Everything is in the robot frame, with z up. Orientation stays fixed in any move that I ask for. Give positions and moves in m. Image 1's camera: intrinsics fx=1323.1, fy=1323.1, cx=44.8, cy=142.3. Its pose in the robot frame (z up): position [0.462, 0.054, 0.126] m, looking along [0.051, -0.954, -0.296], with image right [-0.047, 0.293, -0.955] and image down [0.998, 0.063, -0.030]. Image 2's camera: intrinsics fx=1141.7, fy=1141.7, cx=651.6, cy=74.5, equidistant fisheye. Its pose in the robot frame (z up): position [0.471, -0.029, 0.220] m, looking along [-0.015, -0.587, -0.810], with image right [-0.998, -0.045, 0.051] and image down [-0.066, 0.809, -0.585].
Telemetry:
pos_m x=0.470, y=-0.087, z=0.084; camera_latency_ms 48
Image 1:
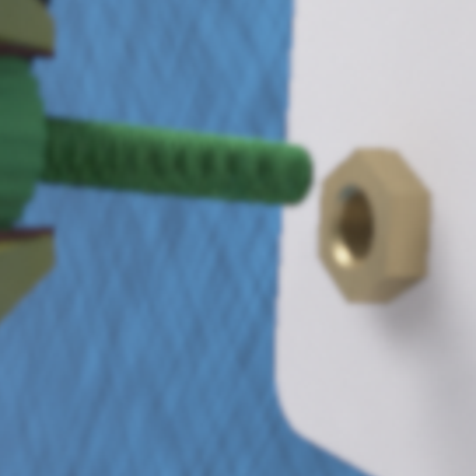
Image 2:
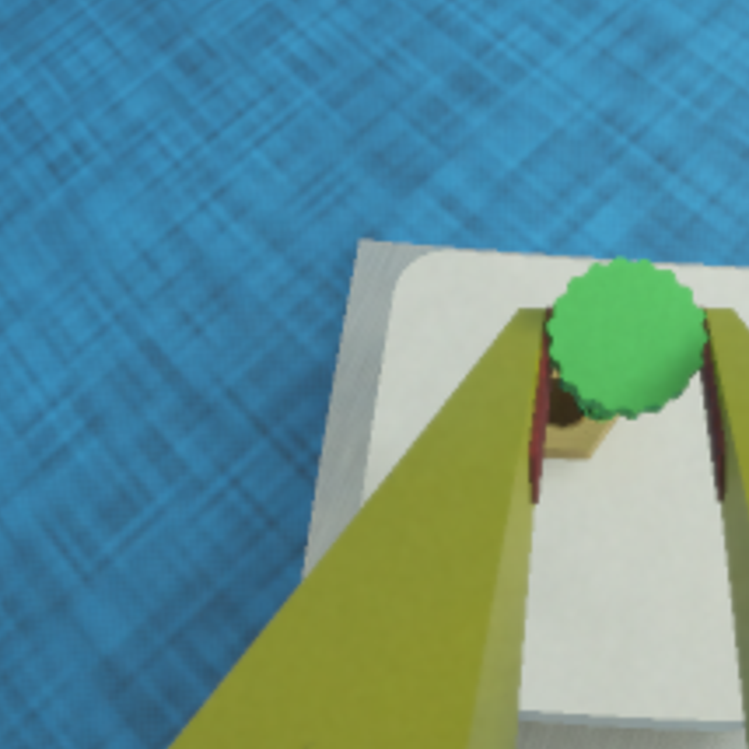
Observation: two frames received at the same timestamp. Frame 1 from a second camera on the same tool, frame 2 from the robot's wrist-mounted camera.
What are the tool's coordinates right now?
x=0.470, y=-0.087, z=0.084

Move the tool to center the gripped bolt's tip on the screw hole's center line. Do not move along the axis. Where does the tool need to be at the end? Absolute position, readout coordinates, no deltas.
x=0.476, y=-0.090, z=0.084

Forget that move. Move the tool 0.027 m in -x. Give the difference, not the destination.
x=-0.027, y=0.000, z=0.000

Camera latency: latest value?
48 ms
